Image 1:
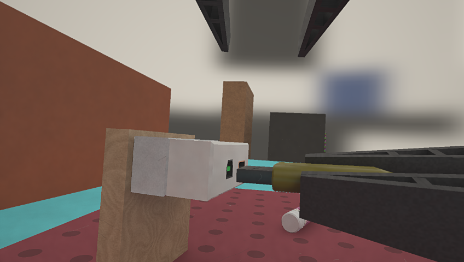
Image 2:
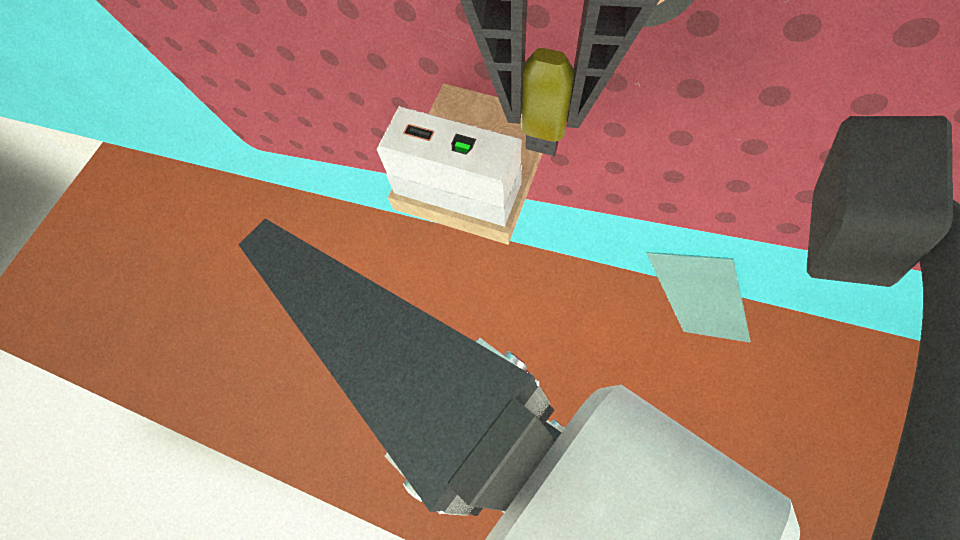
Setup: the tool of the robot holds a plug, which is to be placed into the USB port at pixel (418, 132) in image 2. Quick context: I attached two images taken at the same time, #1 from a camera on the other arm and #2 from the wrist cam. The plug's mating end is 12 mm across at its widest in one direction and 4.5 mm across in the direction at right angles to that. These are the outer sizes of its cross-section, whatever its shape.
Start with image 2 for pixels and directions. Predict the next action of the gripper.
Move the plug 50.5 mm to the left and 27.1 mm away from the viewer. Then guide it straight in.
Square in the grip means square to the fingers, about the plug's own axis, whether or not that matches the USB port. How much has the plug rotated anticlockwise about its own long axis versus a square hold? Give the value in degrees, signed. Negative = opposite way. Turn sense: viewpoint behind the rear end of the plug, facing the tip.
-12
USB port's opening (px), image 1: (241, 165)
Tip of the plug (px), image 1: (241, 173)
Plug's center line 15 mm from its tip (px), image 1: (284, 176)
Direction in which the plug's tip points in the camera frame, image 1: [-0.95, -0.01, 0.32]
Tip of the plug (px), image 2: (541, 148)
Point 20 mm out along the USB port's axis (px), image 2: (410, 101)
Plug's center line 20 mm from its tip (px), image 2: (544, 116)
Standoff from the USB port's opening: 16.6 mm
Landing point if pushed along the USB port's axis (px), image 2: (539, 171)
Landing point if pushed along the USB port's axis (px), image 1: (198, 169)
